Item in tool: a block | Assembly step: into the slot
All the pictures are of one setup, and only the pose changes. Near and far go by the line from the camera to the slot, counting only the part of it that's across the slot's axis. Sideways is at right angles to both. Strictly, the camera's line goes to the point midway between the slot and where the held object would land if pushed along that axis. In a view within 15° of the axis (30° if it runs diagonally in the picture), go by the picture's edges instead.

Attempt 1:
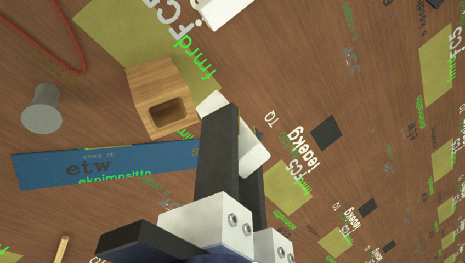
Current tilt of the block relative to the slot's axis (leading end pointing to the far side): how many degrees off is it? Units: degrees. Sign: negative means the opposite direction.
0
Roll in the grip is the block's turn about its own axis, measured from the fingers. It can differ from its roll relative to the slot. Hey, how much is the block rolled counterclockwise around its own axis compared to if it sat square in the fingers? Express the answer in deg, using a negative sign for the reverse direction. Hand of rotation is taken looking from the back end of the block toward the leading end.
0

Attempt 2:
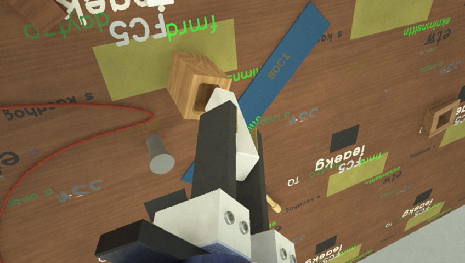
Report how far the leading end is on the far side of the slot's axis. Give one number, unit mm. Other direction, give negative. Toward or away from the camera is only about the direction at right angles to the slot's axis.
-2.7
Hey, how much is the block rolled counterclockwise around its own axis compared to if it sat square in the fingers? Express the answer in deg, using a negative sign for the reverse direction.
29

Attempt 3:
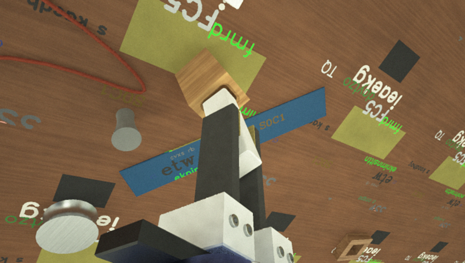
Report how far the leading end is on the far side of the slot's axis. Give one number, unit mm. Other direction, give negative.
-3.3
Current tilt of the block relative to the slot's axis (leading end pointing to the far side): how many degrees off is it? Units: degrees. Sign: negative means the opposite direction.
-2
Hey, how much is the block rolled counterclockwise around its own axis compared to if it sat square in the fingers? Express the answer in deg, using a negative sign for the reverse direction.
0

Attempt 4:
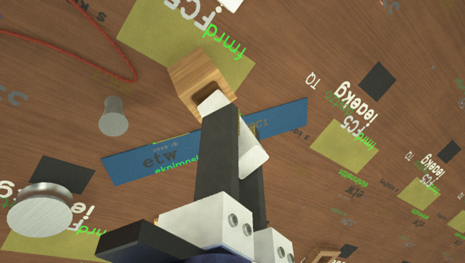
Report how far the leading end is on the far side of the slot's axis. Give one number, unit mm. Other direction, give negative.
-3.7
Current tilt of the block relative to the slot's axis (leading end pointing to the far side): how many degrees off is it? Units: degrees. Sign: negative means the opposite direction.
-4
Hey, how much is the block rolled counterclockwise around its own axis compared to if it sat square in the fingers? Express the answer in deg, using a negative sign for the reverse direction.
0

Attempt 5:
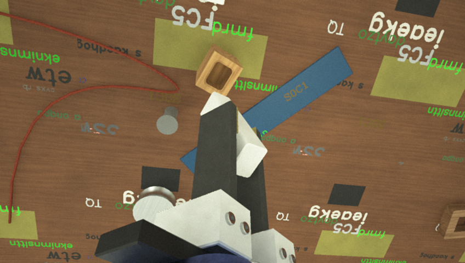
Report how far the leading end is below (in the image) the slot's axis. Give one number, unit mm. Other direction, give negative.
4.6
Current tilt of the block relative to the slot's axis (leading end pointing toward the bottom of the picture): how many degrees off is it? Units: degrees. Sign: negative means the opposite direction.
-9
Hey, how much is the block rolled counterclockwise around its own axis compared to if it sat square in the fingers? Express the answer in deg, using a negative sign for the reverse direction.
21

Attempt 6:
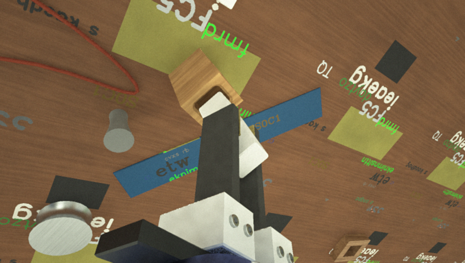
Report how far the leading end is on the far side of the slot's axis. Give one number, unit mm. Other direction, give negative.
0.0
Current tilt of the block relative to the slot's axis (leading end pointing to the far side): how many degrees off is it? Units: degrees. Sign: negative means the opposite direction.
0
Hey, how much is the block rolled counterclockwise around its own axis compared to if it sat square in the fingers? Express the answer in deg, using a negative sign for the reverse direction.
0

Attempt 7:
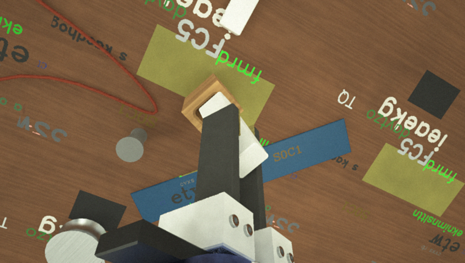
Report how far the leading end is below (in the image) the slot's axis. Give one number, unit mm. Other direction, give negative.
-4.9
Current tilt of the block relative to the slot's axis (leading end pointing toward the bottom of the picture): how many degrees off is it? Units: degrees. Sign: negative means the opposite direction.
-16
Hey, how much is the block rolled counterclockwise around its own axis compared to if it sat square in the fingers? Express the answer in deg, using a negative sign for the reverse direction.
0
